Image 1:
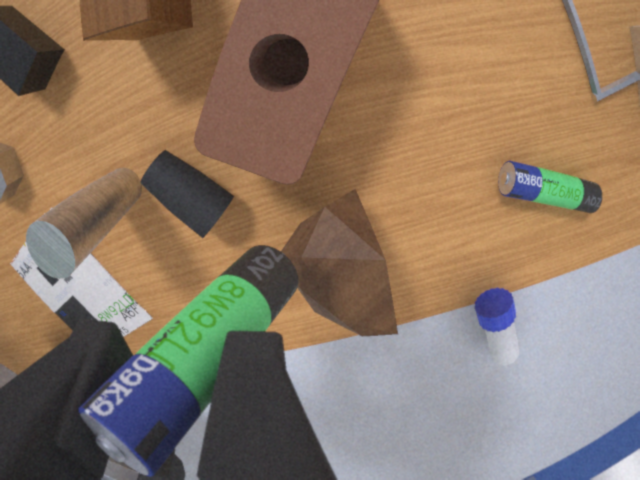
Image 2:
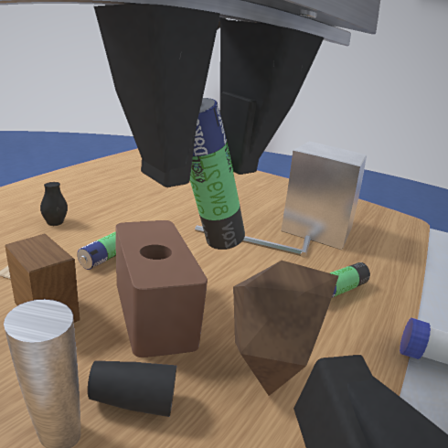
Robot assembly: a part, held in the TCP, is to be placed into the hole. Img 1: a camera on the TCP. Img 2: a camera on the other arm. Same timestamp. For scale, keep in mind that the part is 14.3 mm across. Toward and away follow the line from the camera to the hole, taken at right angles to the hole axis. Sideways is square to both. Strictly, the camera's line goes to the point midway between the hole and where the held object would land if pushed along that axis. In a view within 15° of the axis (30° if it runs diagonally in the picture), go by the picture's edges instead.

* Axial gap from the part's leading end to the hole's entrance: 26.1 mm
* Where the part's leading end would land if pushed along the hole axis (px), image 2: (217, 297)

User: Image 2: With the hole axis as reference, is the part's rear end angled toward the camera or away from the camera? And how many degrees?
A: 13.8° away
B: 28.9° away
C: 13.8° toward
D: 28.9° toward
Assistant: C

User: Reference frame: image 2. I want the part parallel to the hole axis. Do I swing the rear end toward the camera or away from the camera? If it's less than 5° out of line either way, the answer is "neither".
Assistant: Away
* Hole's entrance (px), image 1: (278, 62)
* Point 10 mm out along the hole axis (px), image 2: (156, 232)
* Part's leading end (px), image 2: (225, 237)
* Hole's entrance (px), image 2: (155, 251)
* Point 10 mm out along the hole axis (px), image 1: (273, 63)
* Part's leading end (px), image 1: (270, 272)

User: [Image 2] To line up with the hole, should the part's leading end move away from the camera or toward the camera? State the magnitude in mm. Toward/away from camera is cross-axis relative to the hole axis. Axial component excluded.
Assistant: Away, 34.5 mm

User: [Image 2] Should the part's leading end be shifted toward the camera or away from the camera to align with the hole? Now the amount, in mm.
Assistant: Away, 34.5 mm
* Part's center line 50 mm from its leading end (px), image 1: (113, 445)
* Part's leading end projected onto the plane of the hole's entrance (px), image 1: (281, 222)
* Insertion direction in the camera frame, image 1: [0.00, -0.48, 0.88]

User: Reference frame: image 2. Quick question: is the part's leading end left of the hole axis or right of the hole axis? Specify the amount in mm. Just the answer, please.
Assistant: Right, 27.9 mm
